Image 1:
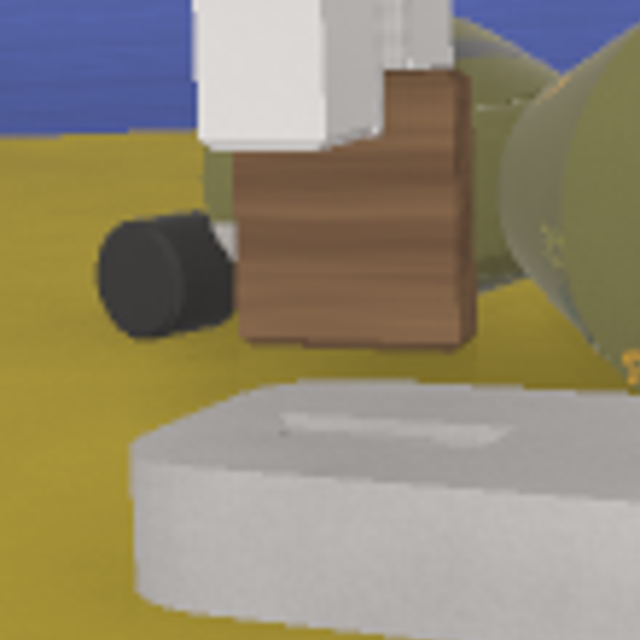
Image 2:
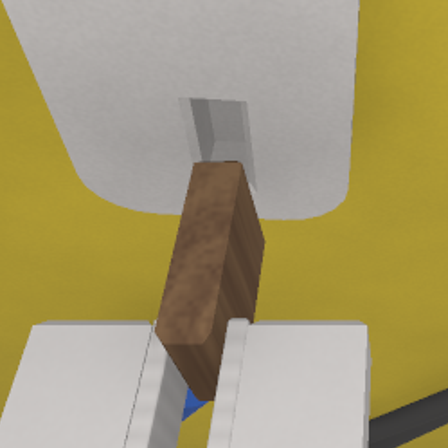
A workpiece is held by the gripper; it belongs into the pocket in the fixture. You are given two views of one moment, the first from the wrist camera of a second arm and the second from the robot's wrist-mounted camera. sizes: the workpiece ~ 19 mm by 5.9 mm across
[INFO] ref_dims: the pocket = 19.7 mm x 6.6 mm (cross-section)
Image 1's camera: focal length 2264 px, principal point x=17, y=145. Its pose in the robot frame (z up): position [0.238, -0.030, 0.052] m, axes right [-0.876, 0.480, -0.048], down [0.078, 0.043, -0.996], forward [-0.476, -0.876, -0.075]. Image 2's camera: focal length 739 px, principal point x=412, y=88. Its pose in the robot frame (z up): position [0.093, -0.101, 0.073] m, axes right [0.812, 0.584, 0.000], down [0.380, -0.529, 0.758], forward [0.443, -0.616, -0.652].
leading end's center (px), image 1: x=356, y=345
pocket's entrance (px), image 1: x=375, y=429
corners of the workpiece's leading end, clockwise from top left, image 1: x=252, y=345, x=268, y=337, x=463, y=345, x=451, y=353
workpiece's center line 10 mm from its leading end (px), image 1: x=353, y=227
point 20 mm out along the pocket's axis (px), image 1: x=367, y=197
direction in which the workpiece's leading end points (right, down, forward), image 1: [0.04, 1.00, 0.08]
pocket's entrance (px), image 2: x=220, y=149
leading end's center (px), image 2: x=233, y=199
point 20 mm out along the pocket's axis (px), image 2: x=193, y=283
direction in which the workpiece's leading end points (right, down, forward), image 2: [0.00, -0.75, 0.66]
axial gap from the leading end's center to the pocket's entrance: 7.8 mm
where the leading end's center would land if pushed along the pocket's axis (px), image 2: x=241, y=151
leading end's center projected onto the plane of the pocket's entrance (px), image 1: x=360, y=436
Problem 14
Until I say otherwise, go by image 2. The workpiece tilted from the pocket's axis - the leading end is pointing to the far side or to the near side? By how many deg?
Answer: 1° to the far side
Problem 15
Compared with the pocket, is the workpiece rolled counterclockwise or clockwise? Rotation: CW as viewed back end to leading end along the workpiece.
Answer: counterclockwise
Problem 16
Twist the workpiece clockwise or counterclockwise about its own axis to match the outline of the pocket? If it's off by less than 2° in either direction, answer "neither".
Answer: clockwise
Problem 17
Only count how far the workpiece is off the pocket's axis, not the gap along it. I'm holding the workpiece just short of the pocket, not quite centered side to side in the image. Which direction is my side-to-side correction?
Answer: Leftward.
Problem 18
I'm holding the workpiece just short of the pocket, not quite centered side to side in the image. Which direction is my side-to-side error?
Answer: Rightward.
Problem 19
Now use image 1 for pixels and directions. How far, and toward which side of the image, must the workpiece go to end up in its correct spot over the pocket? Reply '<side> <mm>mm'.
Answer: right 1.3mm
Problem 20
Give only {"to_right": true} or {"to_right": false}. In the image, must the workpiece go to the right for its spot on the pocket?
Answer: {"to_right": true}
